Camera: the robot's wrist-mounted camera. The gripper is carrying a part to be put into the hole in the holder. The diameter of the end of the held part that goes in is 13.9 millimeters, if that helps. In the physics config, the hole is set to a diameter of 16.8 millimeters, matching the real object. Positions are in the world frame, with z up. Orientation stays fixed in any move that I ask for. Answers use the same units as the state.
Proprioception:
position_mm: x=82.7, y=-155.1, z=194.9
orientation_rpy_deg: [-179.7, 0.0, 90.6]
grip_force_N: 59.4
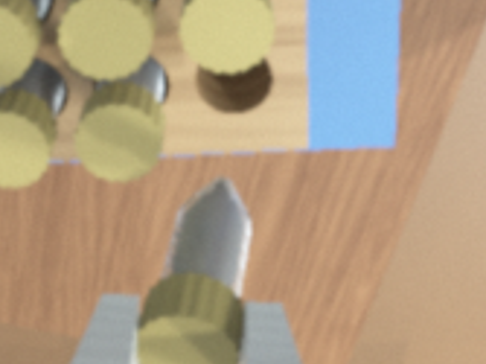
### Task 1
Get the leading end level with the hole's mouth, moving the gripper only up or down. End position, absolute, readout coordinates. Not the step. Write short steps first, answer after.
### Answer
Now at x=82.7, y=-155.1, z=194.9
Move by x=0.0, y=0.0, z=-26.4
x: 82.7 + 0.0 = 82.7
y: -155.1 + 0.0 = -155.1
z: 194.9 - 26.4 = 168.5
=> x=82.7, y=-155.1, z=168.5

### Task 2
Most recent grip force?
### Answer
59.4 N

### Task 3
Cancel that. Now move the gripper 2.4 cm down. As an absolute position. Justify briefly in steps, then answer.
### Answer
Now at x=82.7, y=-155.1, z=194.9
Move by x=0.0, y=0.0, z=-24.0
x: 82.7 + 0.0 = 82.7
y: -155.1 + 0.0 = -155.1
z: 194.9 - 24.0 = 170.9
=> x=82.7, y=-155.1, z=170.9
